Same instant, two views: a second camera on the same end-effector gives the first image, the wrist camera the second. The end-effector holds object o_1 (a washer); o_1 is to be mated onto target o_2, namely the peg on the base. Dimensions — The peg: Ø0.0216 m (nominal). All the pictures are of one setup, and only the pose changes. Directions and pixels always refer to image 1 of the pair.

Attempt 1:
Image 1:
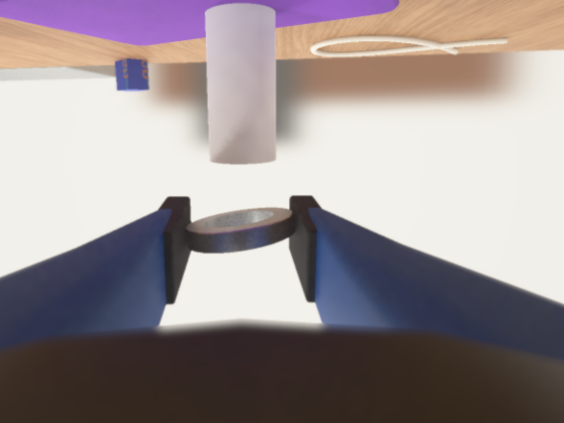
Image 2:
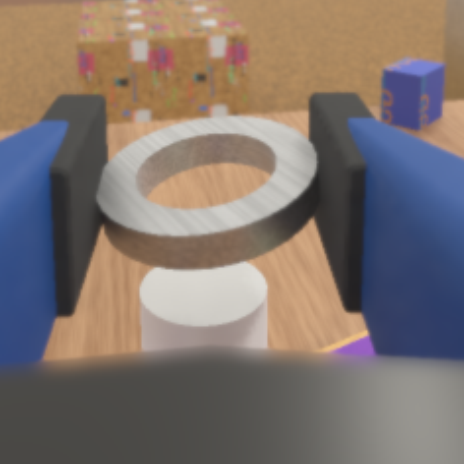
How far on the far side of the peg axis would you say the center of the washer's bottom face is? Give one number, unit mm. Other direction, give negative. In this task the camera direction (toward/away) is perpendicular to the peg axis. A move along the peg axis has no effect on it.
-4.9

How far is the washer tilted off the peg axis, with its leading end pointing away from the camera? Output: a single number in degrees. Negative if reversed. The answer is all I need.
6.6
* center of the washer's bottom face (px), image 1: (239, 218)
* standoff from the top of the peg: 18.3 mm

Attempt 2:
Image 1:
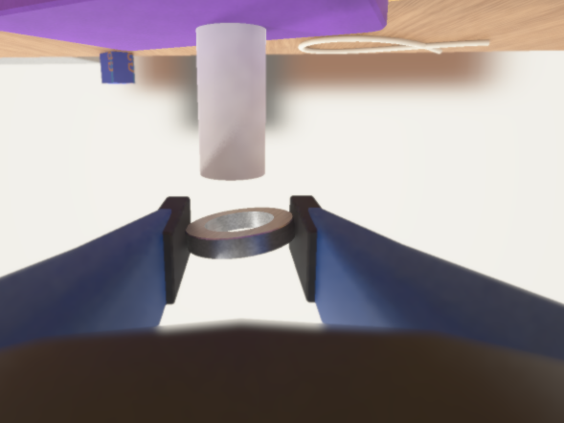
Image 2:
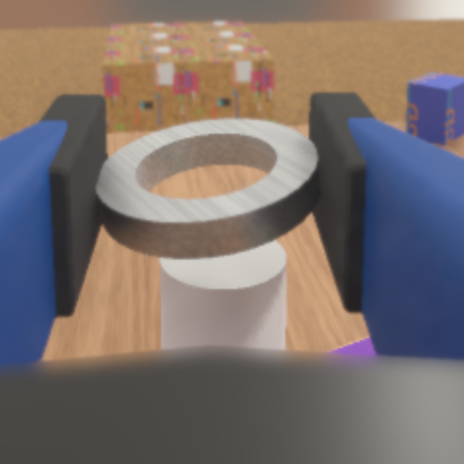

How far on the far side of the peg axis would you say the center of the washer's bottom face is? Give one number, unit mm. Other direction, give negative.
-7.5

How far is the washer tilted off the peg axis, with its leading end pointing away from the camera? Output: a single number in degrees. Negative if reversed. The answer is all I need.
4.8
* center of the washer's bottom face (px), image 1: (239, 220)
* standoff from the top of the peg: 13.9 mm
